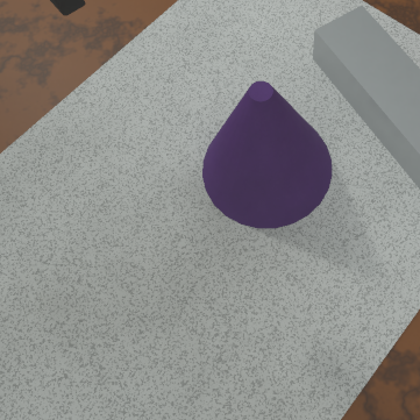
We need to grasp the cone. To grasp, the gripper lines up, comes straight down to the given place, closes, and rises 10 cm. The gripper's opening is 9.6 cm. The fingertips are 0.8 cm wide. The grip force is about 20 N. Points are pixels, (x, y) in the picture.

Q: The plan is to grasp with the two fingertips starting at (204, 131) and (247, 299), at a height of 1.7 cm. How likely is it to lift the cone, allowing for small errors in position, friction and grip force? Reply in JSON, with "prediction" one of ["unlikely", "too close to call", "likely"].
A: {"prediction": "unlikely"}
